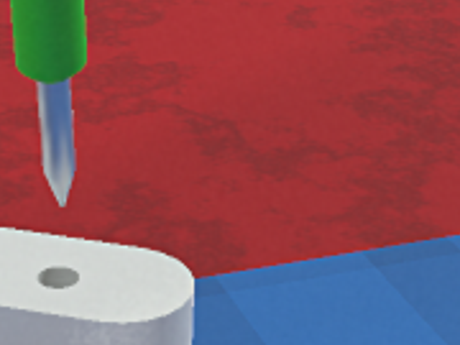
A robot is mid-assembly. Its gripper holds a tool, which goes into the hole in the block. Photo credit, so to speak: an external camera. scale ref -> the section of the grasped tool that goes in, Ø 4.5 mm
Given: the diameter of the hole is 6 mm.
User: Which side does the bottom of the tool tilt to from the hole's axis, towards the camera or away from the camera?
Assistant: away
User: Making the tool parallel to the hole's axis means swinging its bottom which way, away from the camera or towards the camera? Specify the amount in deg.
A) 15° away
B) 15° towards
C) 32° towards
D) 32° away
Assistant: B
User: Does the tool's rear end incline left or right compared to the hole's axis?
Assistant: left
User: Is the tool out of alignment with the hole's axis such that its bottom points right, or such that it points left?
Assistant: right
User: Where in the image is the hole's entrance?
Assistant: [58, 277]
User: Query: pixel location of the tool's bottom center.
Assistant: [62, 205]
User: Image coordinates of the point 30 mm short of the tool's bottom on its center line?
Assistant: [49, 29]
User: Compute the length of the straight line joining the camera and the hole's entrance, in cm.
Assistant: 24.7 cm
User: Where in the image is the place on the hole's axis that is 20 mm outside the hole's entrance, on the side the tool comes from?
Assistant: [61, 145]
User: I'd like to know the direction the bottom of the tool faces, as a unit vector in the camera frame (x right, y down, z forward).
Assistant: [0.00, 0.88, 0.47]
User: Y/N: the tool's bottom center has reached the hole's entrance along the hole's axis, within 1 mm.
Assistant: no
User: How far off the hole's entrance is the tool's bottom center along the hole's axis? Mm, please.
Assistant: 11 mm
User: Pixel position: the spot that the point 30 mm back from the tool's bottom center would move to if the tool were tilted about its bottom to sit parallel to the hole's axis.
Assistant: [66, 1]
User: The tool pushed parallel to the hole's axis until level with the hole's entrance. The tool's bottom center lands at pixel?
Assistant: [60, 277]
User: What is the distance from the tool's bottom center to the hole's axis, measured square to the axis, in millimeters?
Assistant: 0 mm
